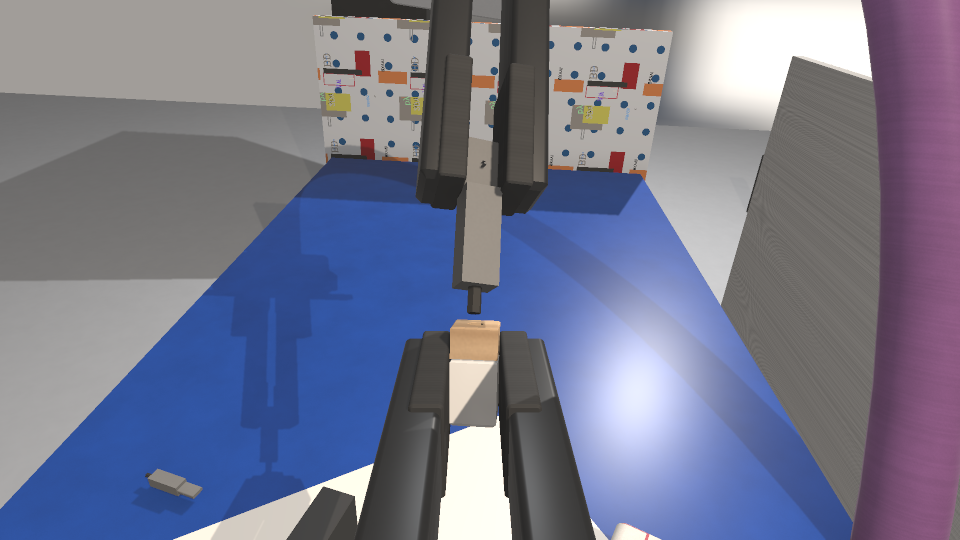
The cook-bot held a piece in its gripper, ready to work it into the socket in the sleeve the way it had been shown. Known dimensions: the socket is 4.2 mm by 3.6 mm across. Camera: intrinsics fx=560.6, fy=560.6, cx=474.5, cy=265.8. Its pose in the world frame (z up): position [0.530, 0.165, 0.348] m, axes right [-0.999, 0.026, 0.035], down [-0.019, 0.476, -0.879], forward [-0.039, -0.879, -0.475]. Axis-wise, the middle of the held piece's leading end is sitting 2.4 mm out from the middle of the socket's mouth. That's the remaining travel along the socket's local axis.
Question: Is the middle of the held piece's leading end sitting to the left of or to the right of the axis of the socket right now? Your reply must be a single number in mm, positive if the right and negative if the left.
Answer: -0.6

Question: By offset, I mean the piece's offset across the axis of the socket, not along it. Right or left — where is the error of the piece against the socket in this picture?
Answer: Left

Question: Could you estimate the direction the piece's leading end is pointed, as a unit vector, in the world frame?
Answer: [0.04, 0.70, -0.71]

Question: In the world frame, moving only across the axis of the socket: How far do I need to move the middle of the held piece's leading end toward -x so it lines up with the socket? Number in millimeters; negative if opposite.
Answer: 0.6

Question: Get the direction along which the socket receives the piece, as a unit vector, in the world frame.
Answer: [0.00, 0.40, -0.92]

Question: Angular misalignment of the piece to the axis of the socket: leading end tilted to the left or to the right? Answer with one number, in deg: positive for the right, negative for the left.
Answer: -1

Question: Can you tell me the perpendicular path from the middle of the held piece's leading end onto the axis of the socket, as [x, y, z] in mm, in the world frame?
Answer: [-0.6, 0.8, 0.3]

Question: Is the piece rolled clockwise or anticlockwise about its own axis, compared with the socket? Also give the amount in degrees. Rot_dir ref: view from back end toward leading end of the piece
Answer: Unclear from this view: probably between 5 degrees clockwise and 28 degrees anticlockwise. I'd look again from closer, or from another side.

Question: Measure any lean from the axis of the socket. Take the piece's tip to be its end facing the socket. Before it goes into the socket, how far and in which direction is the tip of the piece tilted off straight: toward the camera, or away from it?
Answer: 21° toward the camera

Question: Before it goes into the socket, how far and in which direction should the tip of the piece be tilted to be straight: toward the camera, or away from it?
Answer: 21° away from the camera
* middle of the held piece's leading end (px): [473, 313]
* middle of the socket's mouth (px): [476, 323]
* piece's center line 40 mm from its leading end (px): [480, 164]
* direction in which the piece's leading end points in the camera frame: [-0.05, 0.96, -0.28]
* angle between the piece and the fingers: 0 degrees
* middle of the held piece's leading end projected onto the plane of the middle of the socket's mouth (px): [473, 323]
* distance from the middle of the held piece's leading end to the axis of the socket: 1.0 mm
